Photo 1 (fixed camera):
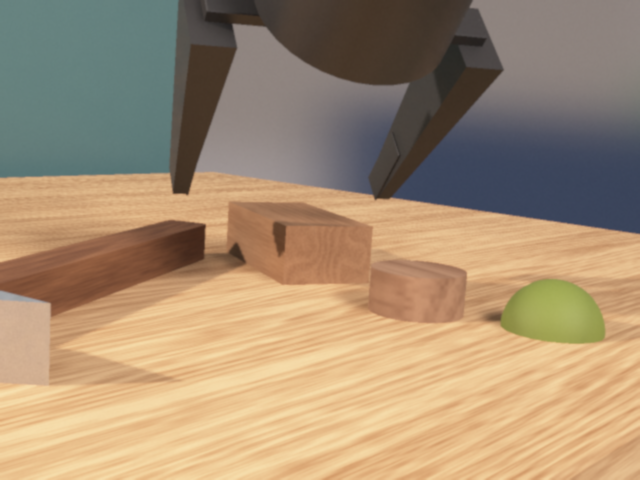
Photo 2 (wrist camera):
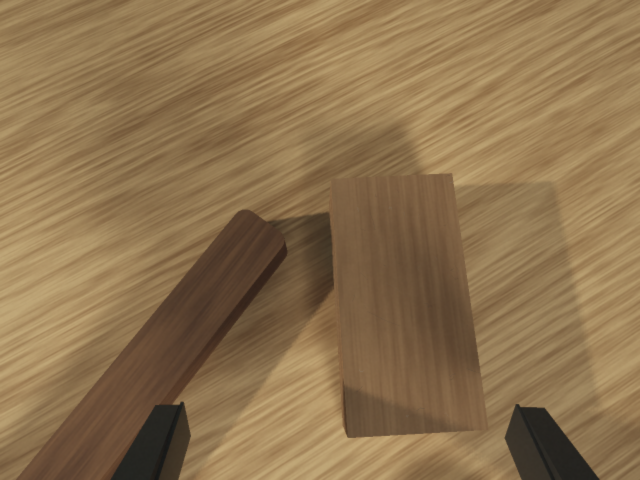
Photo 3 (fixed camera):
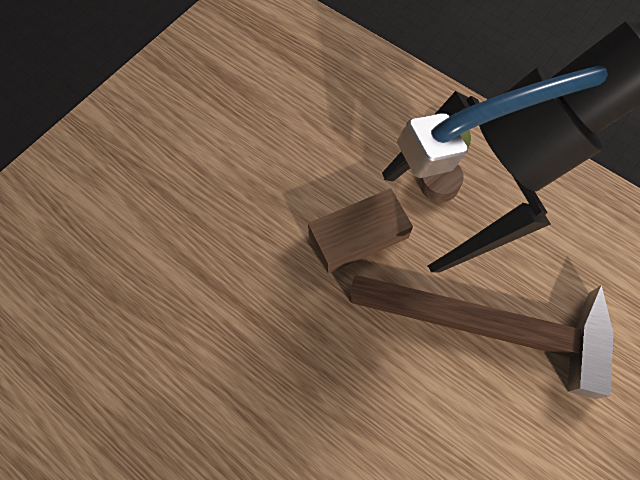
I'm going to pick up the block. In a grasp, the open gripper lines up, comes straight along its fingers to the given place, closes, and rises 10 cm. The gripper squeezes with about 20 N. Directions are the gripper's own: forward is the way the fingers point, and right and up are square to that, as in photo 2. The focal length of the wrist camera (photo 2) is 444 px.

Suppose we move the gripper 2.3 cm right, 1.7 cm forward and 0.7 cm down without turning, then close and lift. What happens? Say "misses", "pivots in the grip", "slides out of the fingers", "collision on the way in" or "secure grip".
secure grip

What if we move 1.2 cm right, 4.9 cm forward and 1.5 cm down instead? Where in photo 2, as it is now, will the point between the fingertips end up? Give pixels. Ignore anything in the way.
(369, 344)

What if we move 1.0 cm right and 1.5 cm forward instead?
(376, 381)

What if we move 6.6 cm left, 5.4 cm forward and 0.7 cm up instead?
(176, 293)

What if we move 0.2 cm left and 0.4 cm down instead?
(342, 428)

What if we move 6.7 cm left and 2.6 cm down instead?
(143, 471)
